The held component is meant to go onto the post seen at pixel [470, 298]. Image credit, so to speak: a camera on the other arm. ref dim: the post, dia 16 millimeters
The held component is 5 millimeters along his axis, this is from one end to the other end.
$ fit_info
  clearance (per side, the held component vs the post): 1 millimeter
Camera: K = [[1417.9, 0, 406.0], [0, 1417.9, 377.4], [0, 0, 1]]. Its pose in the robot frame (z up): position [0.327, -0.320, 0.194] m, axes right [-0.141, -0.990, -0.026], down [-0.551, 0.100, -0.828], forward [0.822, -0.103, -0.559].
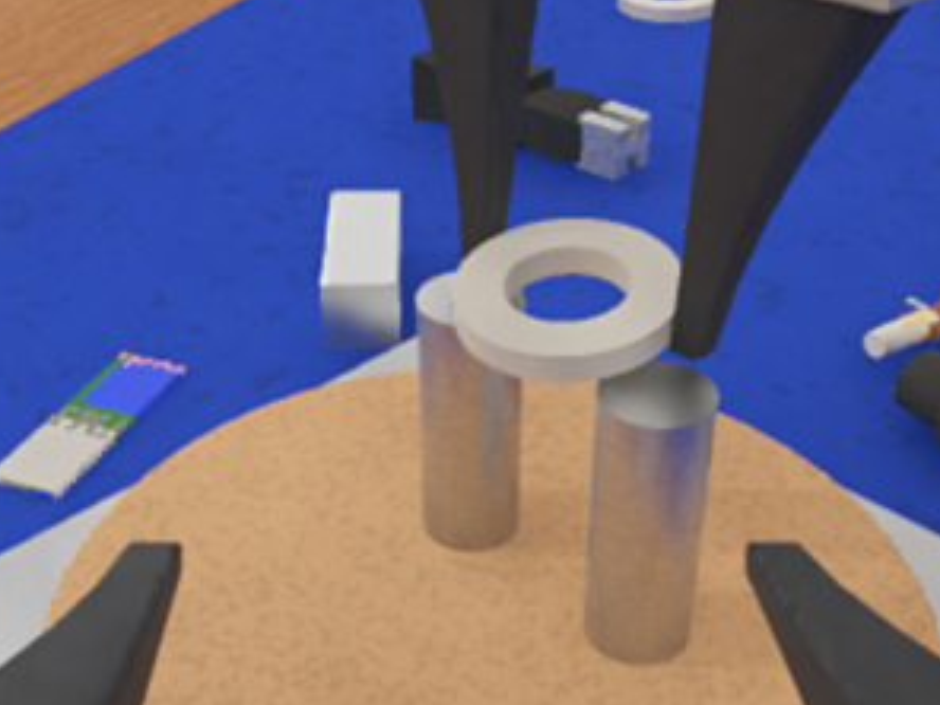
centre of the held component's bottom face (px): (568, 310)
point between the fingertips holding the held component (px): (580, 307)
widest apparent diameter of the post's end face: 108 px
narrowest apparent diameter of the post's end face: 55 px
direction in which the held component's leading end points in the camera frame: [0.11, 0.77, 0.63]
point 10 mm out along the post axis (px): (470, 238)
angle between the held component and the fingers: 15 degrees
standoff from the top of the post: 2.2 mm
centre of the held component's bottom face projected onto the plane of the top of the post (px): (567, 323)
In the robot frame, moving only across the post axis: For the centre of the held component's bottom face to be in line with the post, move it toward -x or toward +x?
+x
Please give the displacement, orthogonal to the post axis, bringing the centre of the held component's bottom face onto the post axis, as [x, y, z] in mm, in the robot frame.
[9.6, 12.3, 0.0]
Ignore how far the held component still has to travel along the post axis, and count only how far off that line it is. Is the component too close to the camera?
Yes.
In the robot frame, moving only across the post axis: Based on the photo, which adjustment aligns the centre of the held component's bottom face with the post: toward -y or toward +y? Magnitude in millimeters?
+y, 12.3 mm
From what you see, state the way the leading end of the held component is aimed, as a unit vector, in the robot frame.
[0.08, -0.10, -0.99]
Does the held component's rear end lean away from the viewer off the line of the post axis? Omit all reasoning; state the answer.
no
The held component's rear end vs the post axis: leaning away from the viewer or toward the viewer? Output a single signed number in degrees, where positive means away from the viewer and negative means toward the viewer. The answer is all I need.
-6
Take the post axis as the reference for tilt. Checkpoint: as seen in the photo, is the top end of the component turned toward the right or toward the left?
left
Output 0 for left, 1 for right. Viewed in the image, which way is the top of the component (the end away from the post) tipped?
0
